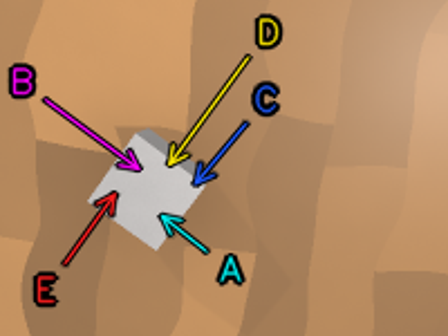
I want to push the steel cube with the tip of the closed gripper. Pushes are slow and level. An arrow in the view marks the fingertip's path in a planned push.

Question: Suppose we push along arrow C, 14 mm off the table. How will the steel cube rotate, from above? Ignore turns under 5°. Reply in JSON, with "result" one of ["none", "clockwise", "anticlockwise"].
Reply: {"result": "clockwise"}
